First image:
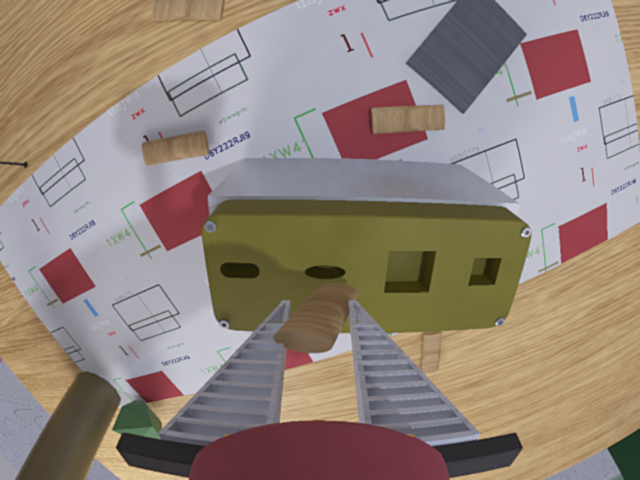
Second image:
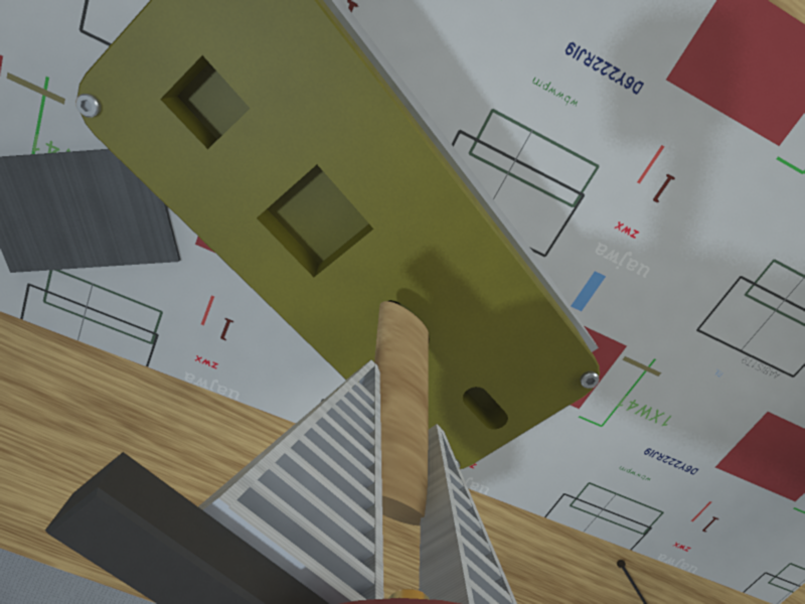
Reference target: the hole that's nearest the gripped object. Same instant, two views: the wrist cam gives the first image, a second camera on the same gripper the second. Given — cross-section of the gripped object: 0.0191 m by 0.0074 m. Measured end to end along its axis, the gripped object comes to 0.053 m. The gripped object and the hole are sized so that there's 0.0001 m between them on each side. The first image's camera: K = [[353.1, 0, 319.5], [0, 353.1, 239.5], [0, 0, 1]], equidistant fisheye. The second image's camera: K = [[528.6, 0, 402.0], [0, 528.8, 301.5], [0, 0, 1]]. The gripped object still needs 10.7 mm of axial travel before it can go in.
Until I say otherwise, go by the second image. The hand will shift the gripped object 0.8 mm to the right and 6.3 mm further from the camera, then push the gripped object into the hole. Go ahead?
No. Swing the gripped object's rear end 2 degrees to the right and 21 degrees nearer to the camera, pivoting on its tip. Then make that move, and slide it straight in.
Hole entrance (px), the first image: (325, 272)
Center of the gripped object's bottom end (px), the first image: (337, 290)
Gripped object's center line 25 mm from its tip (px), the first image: (324, 310)
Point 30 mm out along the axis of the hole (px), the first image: (326, 310)
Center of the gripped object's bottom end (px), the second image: (404, 321)
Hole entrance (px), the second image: (407, 323)
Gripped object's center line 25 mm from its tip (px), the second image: (401, 396)
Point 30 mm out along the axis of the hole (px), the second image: (408, 378)
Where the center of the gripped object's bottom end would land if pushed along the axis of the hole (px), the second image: (404, 304)
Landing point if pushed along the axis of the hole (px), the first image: (336, 278)
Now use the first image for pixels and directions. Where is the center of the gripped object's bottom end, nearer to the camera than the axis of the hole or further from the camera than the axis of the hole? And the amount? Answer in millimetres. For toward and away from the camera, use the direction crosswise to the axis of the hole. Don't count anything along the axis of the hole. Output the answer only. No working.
3.7 mm further
